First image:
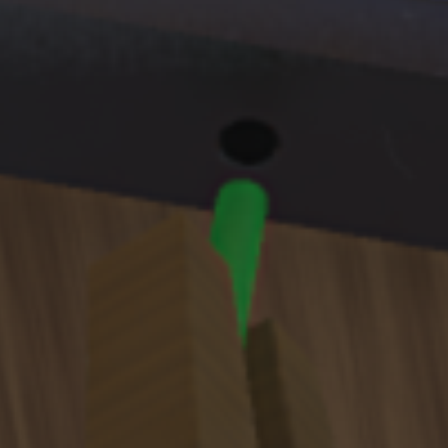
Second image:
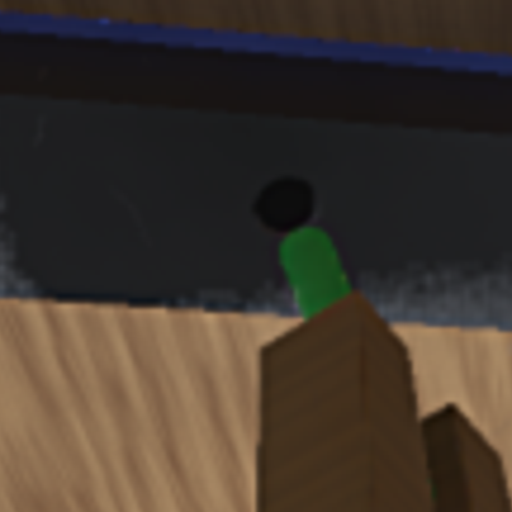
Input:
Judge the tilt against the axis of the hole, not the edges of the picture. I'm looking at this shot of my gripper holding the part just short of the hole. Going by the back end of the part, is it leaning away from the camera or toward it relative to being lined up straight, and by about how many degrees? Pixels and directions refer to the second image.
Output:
Away from the camera, 9.8°

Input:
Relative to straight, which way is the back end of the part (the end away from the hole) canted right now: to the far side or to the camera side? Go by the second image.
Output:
Far side
